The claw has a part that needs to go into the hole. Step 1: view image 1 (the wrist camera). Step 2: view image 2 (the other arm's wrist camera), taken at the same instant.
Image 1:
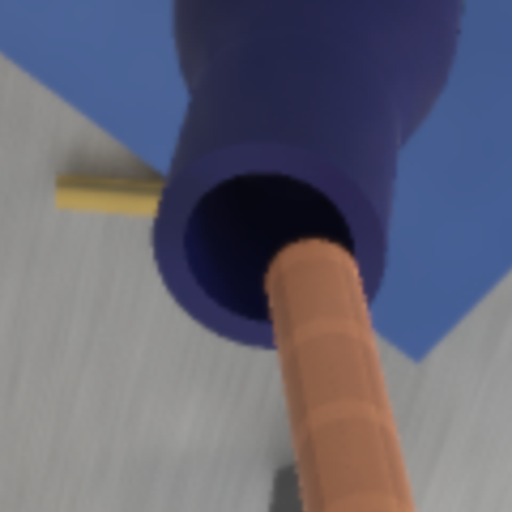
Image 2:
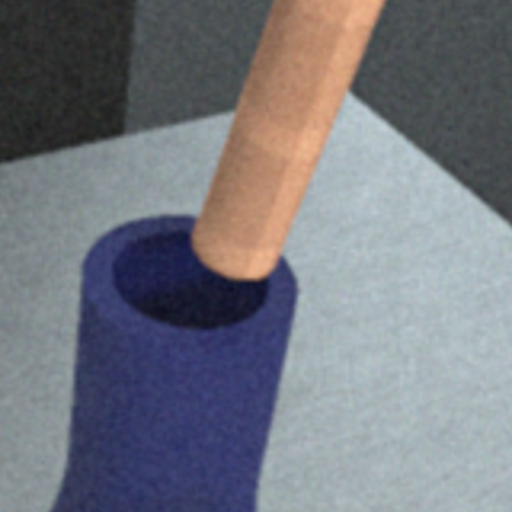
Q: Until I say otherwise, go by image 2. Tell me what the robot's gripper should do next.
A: Swing the part's rear end 9.1 degrees left and 4.6 degrees to the far side, pivoting on its tip. Shift the part 4 mm left. Then push it straight in.
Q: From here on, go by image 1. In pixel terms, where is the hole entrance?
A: (269, 249)
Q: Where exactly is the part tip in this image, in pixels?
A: (313, 281)
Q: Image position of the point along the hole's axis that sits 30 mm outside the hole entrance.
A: (239, 394)
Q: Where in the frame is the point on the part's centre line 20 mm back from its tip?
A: (331, 373)
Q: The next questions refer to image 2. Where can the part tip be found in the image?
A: (234, 247)
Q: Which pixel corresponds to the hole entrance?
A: (190, 278)
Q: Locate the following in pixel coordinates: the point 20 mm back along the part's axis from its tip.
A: (288, 106)
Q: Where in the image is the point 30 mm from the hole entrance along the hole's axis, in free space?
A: (222, 50)
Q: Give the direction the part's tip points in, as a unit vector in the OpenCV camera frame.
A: [-0.22, 0.72, 0.65]
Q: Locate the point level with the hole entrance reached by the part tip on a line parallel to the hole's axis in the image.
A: (226, 299)
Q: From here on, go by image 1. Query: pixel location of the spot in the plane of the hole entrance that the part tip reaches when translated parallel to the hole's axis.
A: (318, 248)
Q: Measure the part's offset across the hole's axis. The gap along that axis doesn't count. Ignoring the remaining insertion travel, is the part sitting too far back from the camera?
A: No.
